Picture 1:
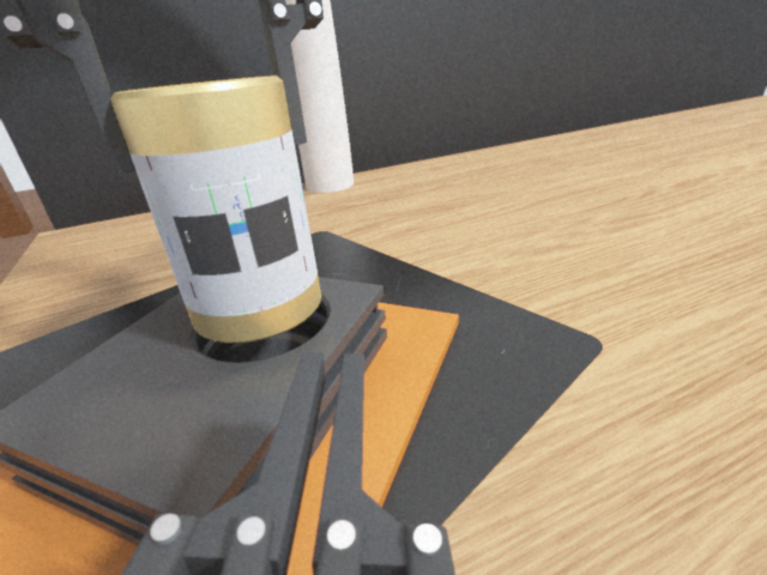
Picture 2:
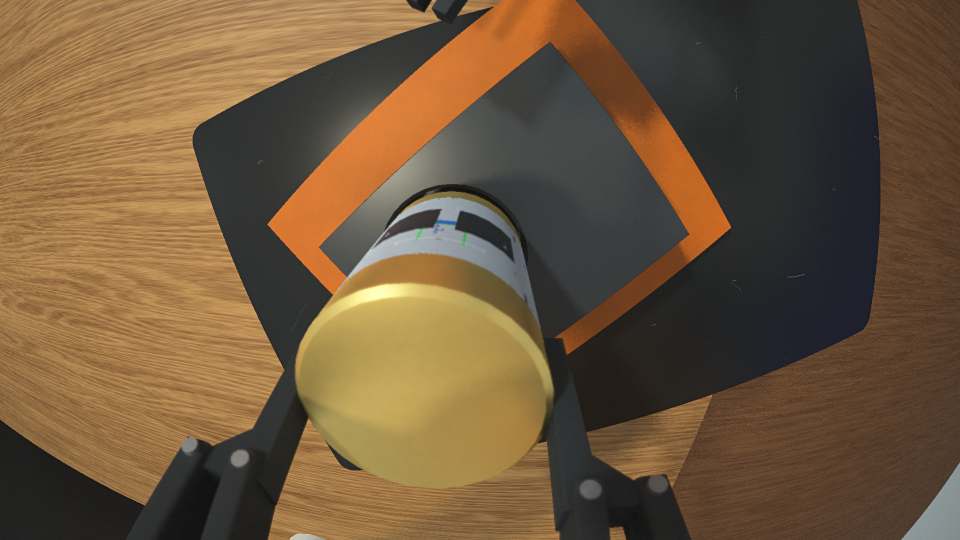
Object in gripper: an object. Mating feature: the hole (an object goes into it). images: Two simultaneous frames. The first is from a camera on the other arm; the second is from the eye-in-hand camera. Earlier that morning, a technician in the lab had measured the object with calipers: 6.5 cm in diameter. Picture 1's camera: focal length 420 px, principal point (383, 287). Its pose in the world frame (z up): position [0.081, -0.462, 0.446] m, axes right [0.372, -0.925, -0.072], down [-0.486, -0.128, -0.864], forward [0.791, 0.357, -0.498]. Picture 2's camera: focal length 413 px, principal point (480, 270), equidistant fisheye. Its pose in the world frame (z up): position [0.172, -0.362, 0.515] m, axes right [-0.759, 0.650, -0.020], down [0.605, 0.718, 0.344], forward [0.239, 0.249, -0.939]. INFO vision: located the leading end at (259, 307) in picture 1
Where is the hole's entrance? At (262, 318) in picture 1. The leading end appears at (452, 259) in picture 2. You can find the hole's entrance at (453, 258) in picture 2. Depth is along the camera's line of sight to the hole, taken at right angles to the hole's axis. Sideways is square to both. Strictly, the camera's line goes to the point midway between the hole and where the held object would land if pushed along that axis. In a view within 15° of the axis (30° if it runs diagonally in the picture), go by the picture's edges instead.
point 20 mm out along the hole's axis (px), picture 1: (254, 285)
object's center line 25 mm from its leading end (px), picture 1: (247, 264)
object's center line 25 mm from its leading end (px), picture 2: (447, 280)
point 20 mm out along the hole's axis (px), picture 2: (449, 272)
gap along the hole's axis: 7.8 mm
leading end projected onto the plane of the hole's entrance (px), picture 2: (454, 254)
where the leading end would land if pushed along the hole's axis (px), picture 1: (262, 320)
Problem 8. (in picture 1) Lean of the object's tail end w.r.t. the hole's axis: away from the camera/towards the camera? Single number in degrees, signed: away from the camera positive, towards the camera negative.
1
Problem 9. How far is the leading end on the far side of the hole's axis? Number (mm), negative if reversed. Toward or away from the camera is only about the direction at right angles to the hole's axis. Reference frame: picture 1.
-2.1
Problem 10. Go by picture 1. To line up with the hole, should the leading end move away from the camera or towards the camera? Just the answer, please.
away
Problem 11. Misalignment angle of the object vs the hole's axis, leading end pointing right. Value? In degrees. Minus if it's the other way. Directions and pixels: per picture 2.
0
